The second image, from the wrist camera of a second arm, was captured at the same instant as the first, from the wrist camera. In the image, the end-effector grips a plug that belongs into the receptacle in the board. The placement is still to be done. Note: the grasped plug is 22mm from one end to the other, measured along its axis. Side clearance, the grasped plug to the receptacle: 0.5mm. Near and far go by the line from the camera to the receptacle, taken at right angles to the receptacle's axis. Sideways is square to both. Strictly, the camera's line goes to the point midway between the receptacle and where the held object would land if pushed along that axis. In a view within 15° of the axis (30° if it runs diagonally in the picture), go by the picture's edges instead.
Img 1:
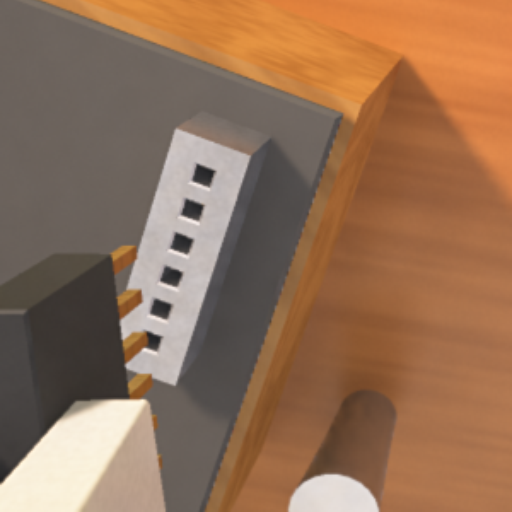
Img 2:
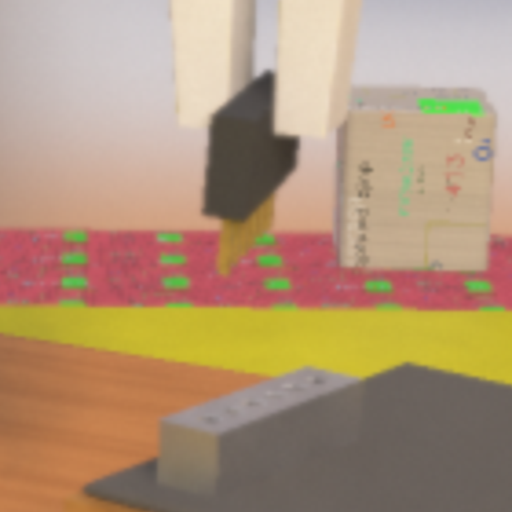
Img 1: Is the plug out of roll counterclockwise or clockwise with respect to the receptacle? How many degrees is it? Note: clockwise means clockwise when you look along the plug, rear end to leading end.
23 deg counterclockwise
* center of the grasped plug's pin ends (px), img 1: (143, 359)
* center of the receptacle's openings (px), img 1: (175, 261)
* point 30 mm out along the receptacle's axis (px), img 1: (59, 379)
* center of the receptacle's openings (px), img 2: (264, 398)
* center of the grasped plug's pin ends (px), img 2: (245, 250)
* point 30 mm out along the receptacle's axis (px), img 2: (271, 188)
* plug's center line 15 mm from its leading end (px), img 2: (255, 144)
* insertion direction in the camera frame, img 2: [-0.03, 0.94, 0.35]
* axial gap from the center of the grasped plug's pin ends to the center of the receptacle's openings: 20.4 mm
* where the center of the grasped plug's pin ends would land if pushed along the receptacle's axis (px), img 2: (241, 390)
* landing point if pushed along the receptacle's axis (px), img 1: (208, 282)
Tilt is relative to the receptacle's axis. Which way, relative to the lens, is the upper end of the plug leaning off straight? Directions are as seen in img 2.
Toward the lens
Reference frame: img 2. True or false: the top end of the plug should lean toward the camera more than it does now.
False
